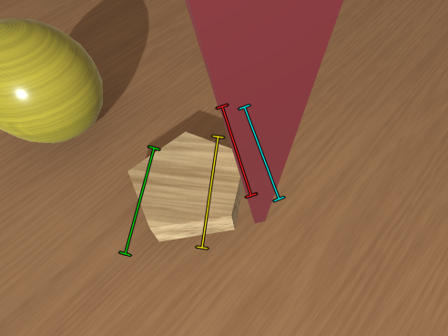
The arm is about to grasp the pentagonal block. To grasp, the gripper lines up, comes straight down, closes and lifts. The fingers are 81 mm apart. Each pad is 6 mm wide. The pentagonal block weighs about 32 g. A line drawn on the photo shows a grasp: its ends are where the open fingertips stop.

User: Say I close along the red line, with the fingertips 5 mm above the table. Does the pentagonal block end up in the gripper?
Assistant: No
